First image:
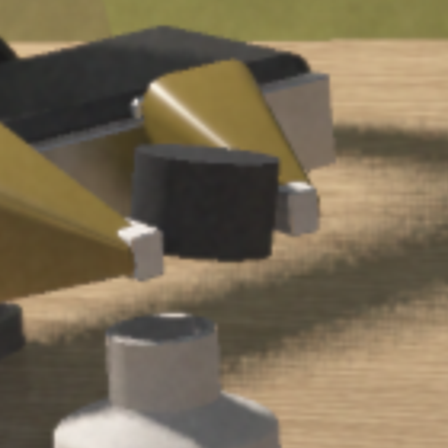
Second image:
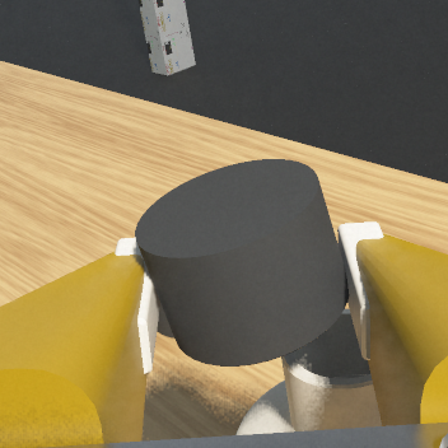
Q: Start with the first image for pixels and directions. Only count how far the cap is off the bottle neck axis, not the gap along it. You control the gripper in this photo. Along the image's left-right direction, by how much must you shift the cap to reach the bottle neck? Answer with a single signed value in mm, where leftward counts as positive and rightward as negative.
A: +7 mm
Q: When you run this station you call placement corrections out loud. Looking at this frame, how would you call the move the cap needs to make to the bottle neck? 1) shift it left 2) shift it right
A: 1
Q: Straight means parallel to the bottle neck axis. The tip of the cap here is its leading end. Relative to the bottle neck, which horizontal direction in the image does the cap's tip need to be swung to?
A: Right
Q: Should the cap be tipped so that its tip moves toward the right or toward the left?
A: Its tip should move toward the right.
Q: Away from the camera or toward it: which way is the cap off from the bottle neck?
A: away
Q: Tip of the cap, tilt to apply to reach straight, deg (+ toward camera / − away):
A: -4°
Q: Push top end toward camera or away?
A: toward
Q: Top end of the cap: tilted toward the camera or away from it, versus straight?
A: Away
